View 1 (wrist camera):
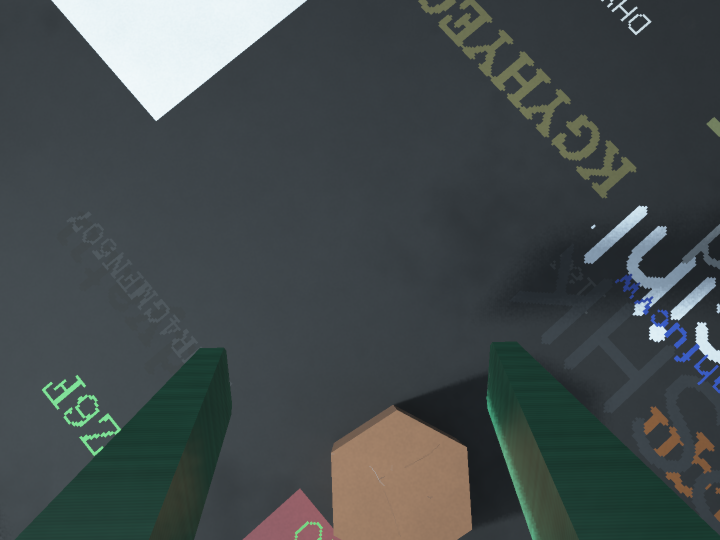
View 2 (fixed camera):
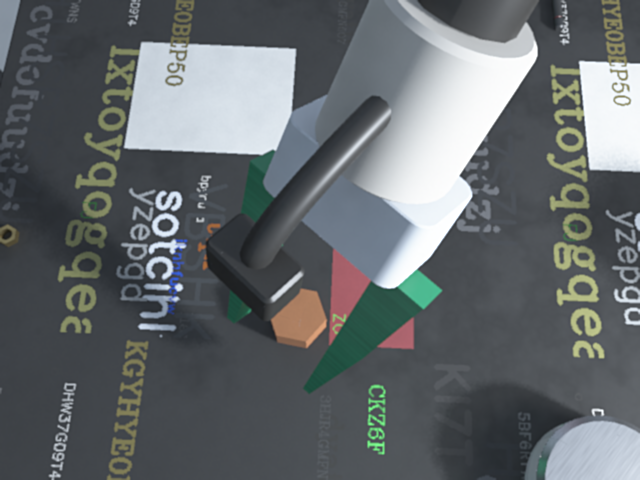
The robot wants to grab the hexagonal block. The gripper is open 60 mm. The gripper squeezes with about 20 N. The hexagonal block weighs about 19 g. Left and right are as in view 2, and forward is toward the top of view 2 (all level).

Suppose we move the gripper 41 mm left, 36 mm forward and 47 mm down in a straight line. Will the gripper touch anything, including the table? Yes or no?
Yes
